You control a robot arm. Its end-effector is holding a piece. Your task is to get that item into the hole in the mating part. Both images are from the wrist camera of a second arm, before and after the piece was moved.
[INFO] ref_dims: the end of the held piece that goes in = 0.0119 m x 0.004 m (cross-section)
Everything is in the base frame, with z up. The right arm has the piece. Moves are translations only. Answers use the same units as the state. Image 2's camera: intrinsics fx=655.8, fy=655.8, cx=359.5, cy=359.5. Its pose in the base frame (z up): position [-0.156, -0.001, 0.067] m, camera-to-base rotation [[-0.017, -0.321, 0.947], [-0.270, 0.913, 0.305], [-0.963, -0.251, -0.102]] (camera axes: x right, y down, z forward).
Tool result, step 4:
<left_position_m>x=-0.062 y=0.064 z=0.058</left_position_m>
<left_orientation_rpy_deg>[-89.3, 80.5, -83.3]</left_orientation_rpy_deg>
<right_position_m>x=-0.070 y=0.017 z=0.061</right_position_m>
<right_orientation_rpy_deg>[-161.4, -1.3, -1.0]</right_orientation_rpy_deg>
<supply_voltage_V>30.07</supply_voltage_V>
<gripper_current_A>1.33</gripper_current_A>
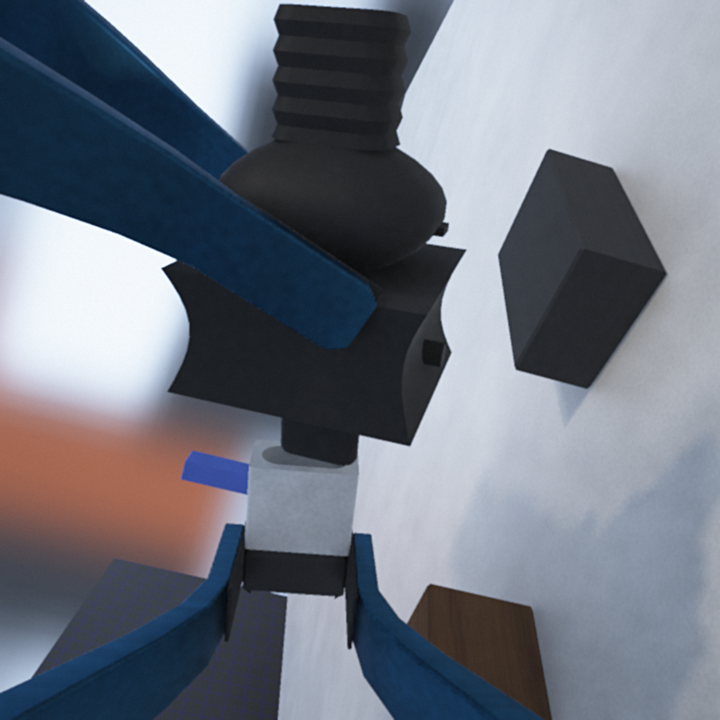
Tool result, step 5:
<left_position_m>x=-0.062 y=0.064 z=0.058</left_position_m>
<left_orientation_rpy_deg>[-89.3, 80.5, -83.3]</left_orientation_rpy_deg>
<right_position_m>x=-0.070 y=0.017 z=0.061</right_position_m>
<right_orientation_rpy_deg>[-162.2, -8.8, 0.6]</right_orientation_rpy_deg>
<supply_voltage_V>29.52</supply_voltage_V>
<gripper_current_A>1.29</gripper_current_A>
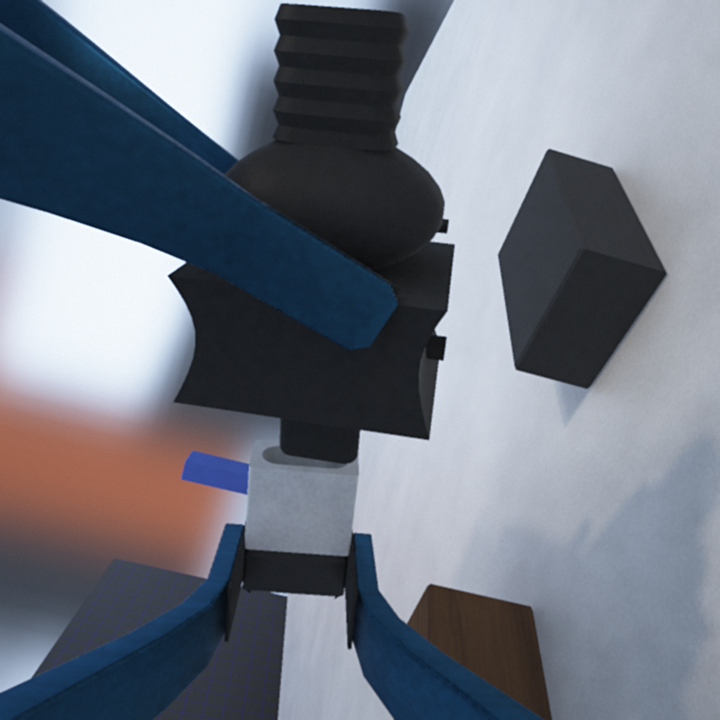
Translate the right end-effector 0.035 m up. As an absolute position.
x=-0.070 y=0.017 z=0.096

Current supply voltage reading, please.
29.52 V
